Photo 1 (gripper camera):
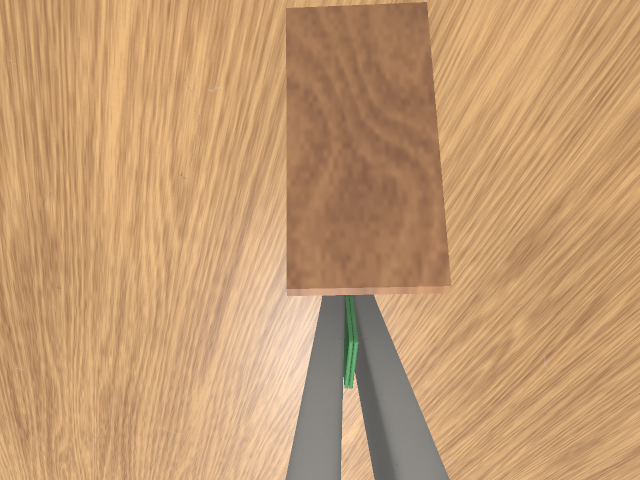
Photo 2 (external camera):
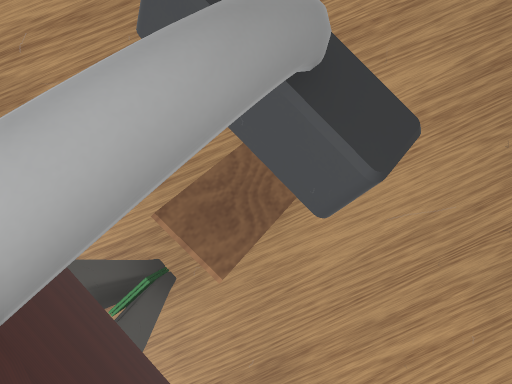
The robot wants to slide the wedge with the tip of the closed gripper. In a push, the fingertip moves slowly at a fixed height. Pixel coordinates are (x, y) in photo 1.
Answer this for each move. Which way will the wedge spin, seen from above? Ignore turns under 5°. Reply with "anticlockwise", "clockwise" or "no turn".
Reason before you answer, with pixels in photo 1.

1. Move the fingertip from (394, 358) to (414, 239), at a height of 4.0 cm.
Center of mass: (357, 164)
Looking along the push, its line passes 1.2 cm right of the center of mass.
Pushing on the right turns it counterclockwise.
Answer: anticlockwise
